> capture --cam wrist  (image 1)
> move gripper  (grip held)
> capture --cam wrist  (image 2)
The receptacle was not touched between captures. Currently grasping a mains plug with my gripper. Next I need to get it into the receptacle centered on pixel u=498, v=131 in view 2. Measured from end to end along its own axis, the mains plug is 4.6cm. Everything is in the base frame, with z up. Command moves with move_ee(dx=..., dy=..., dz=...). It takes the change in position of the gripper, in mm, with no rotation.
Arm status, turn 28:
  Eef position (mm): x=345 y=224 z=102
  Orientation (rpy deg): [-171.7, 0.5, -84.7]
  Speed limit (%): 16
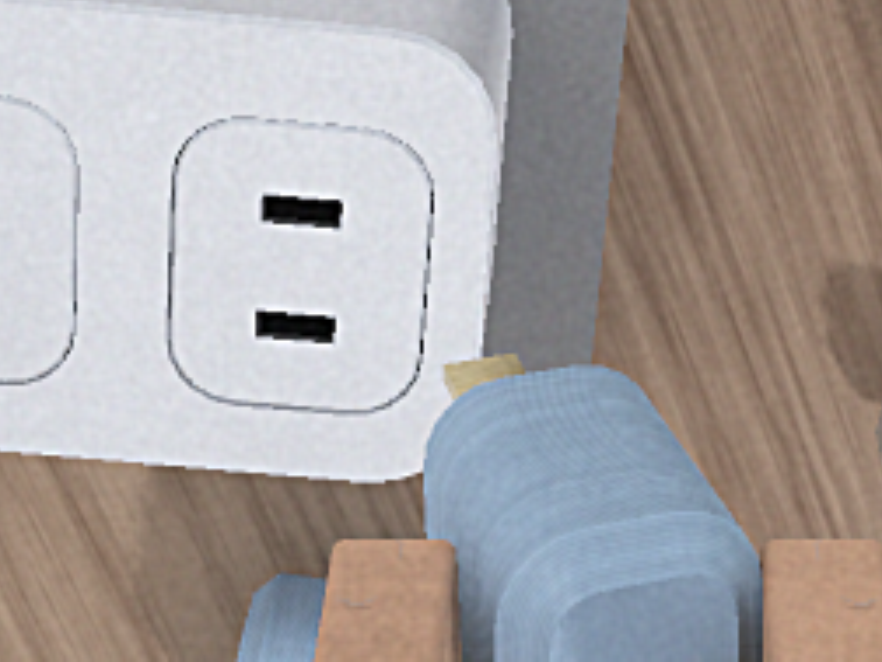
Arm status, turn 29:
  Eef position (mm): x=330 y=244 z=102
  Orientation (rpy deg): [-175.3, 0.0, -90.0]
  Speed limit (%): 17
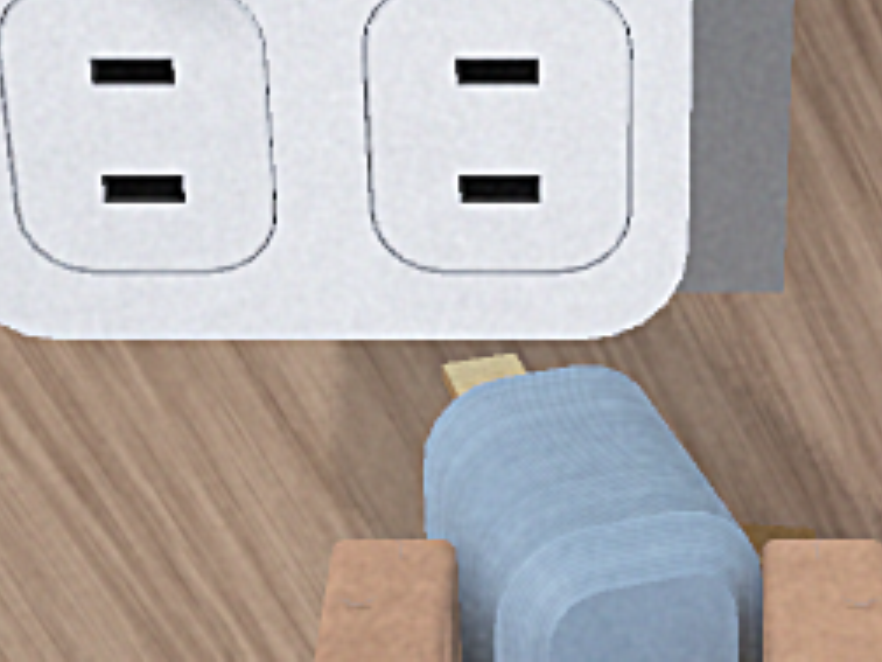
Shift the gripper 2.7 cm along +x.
move_ee(dx=27, dy=0, dz=0)
